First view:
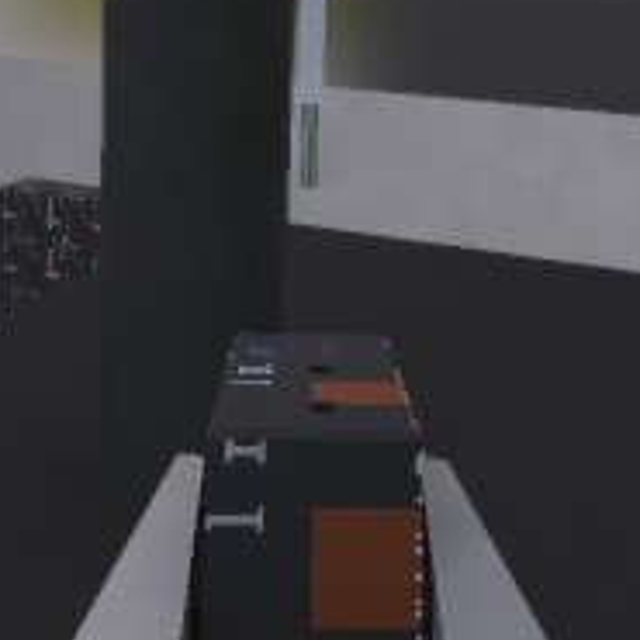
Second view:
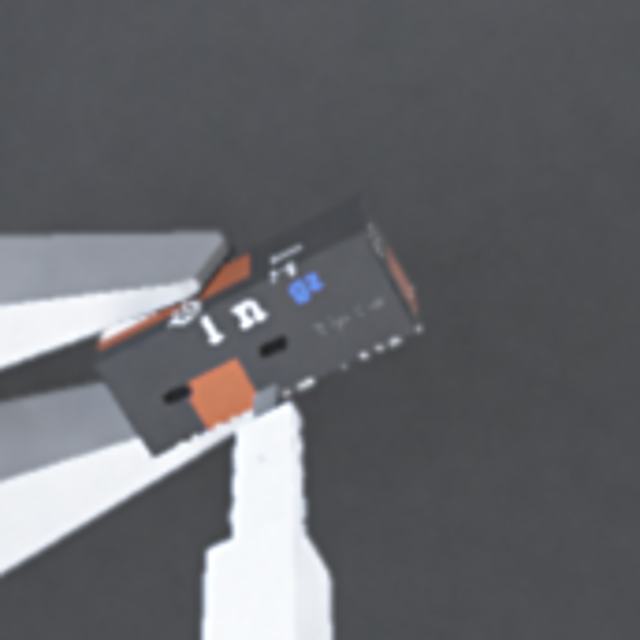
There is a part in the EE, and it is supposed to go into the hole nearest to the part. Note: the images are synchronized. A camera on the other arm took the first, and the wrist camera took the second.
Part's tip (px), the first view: [307, 187]
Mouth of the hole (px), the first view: [321, 369]
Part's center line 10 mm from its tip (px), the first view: [310, 82]
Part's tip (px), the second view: [268, 393]
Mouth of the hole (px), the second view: [273, 347]
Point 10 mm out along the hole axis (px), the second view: [274, 379]
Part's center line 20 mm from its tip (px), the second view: [268, 474]
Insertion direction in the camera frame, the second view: [0.01, -0.28, 0.96]
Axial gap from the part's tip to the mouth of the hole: 17 mm
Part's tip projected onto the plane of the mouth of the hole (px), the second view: [268, 338]
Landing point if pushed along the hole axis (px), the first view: [304, 368]
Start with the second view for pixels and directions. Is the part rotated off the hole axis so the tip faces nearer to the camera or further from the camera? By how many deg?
1° nearer
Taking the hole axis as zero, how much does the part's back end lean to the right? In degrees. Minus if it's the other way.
0
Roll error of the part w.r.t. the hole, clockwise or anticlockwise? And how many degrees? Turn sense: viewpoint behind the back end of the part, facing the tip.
Can't tell exactly from this view: probably between 8° clockwise and 22° anticlockwise. A closer look or another angle would help.
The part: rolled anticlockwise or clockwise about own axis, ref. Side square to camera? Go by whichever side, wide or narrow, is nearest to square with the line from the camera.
Anticlockwise
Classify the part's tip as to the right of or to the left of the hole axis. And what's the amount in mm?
1 mm left
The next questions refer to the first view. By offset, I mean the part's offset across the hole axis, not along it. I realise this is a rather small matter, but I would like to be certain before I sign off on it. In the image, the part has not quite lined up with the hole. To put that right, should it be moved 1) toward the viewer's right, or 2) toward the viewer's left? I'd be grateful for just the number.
1
